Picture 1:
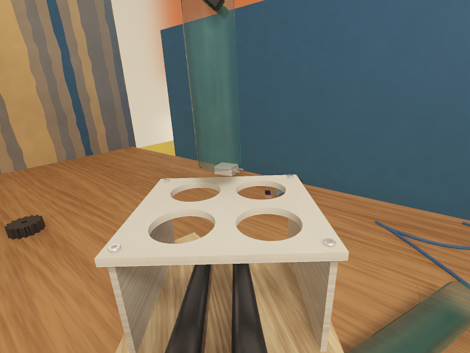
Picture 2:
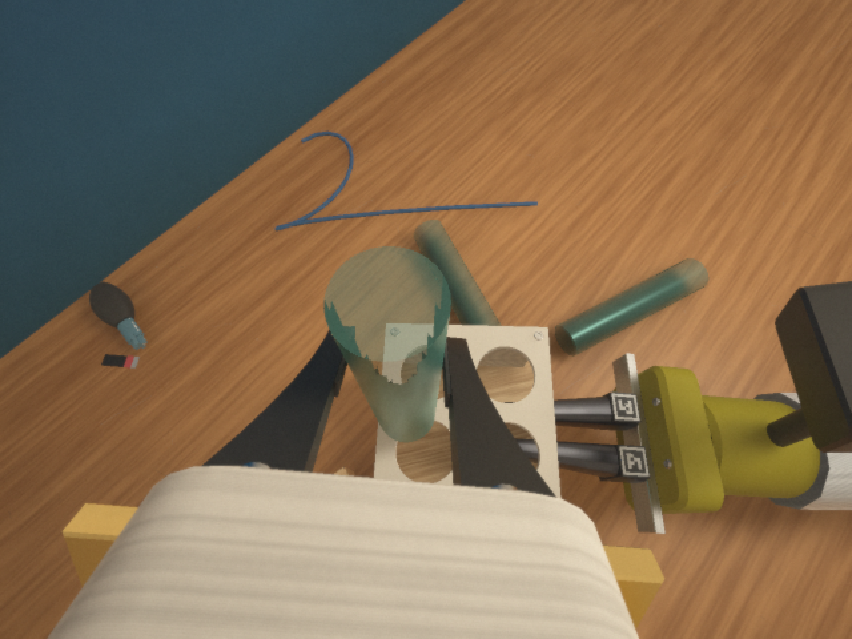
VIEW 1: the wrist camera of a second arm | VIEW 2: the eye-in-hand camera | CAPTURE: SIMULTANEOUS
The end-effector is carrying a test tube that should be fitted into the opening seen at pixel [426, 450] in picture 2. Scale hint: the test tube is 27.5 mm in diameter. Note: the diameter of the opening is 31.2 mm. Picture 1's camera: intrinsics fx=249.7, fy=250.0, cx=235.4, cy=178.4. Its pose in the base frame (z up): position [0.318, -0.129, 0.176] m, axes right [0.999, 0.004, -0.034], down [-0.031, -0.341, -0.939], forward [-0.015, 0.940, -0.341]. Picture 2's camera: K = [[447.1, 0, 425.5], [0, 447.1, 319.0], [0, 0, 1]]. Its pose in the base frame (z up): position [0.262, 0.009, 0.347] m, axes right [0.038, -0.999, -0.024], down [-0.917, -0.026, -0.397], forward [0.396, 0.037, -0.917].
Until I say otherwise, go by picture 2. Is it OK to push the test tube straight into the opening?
Not yet. Move the test tube 0.0092 m right and 0.0157 m toward the bottom of the picture. Then slide it straight in.
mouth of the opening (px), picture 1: [195, 191]
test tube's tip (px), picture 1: [220, 164]
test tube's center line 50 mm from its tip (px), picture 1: [213, 81]
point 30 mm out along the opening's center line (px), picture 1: [191, 143]
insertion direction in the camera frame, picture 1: [0.03, 0.94, 0.34]
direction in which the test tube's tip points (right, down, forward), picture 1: [0.05, 0.93, 0.37]
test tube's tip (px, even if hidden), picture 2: [406, 413]
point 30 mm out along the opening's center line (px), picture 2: [424, 441]
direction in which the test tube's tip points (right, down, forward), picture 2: [-0.01, 0.38, 0.92]
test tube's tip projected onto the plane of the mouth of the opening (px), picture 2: [408, 418]
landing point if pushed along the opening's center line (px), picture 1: [221, 184]
